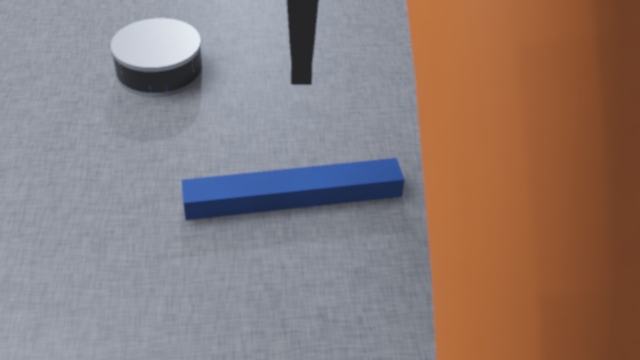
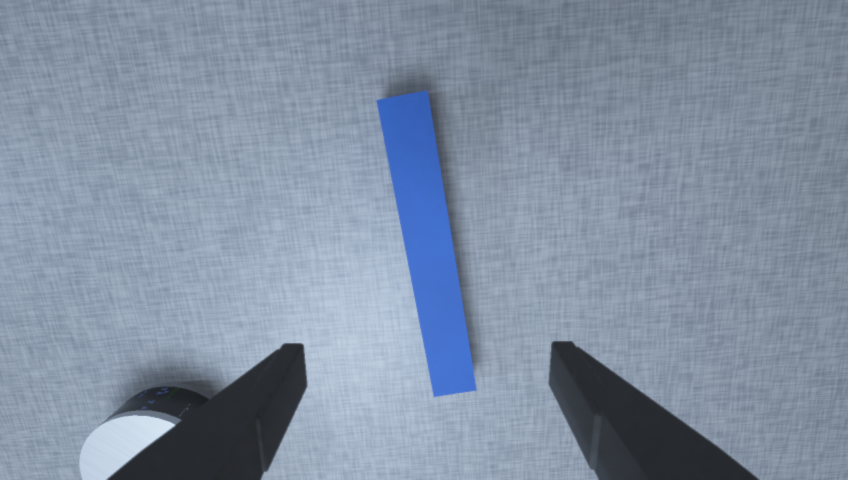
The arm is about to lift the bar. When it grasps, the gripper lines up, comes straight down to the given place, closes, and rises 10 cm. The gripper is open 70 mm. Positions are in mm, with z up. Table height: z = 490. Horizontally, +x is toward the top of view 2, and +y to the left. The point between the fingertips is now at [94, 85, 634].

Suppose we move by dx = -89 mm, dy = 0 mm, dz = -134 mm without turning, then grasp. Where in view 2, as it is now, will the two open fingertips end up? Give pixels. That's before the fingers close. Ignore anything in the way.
[372, 376] and [480, 376]

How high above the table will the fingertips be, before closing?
10 mm

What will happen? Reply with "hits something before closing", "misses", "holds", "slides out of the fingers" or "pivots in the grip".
holds
